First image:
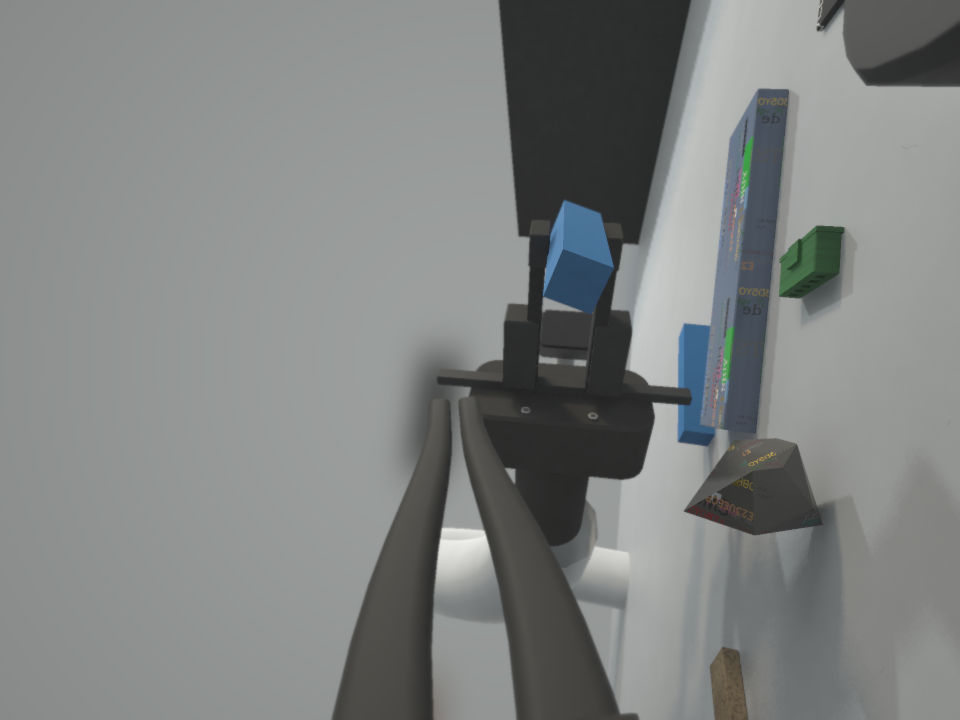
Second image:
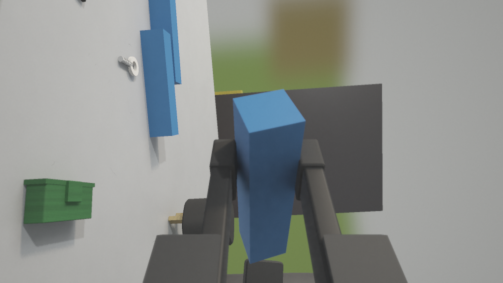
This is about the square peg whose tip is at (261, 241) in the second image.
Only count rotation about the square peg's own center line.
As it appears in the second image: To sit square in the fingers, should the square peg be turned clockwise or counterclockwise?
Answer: clockwise
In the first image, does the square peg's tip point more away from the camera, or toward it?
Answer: toward
